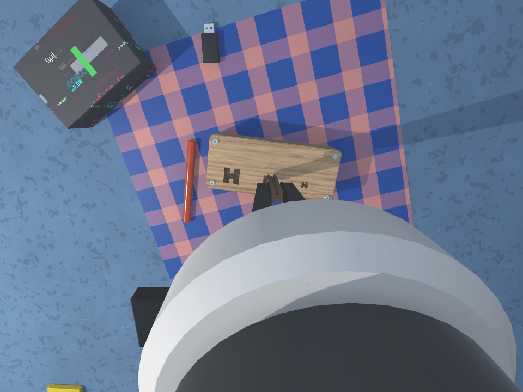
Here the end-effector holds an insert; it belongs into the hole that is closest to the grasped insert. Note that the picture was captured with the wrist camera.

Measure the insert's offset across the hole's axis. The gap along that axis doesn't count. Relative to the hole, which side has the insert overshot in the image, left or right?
Right
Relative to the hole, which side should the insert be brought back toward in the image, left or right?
Left
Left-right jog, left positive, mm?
2.6 mm
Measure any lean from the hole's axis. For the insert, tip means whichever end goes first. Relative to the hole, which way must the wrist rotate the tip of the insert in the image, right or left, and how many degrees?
Right, 3 degrees
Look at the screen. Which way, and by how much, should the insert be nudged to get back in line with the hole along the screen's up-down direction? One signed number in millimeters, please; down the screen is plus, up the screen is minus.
+2.6 mm
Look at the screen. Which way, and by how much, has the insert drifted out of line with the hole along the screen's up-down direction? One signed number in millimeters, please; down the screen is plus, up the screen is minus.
-2.6 mm
